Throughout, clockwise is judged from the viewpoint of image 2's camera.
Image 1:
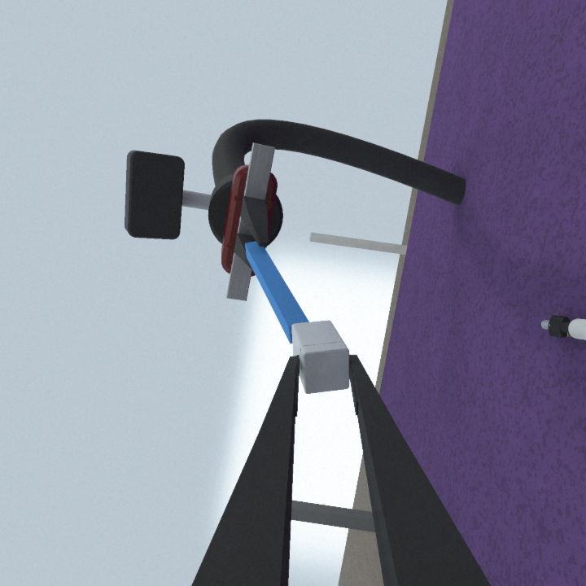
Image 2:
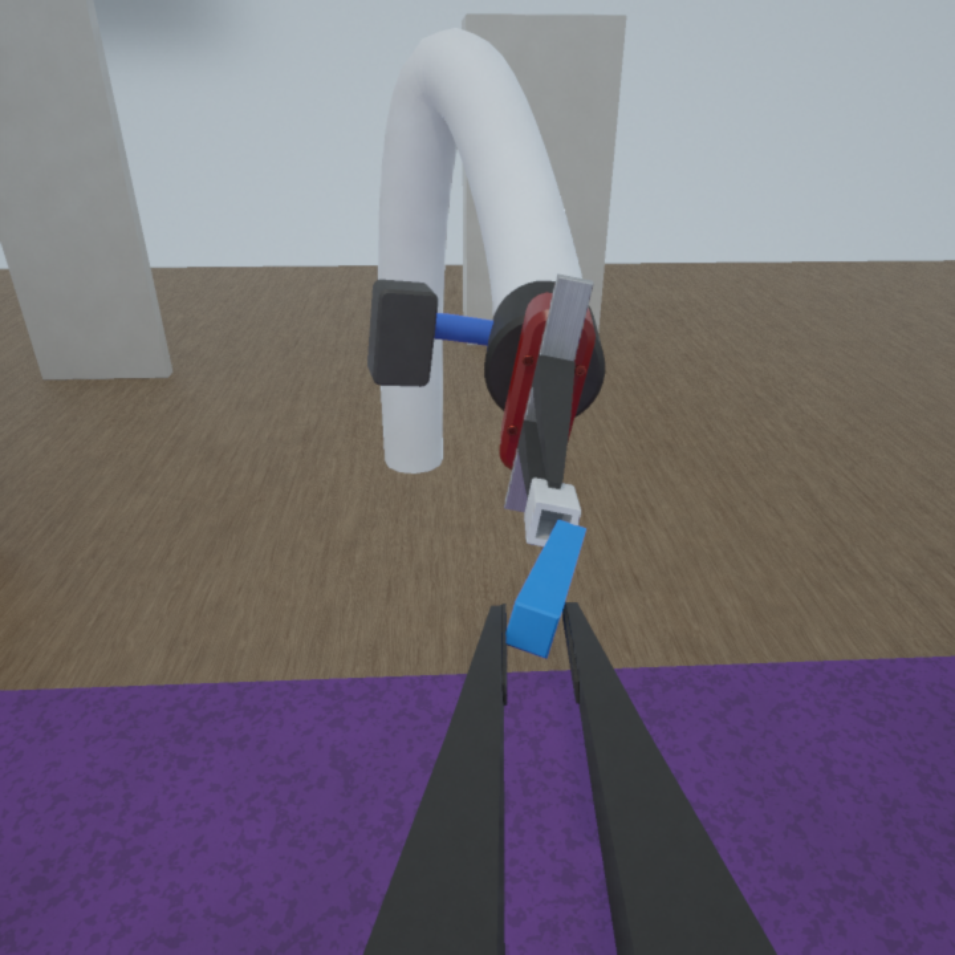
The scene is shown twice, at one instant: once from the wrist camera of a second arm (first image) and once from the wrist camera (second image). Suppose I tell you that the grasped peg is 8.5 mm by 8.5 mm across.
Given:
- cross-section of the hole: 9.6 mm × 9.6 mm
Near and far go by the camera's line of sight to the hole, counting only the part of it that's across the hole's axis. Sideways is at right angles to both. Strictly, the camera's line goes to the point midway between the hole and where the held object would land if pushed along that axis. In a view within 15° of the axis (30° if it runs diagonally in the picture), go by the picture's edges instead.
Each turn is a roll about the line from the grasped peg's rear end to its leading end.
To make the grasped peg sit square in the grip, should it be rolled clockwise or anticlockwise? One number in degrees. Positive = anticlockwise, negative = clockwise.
19.3
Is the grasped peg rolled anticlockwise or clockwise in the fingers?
Clockwise
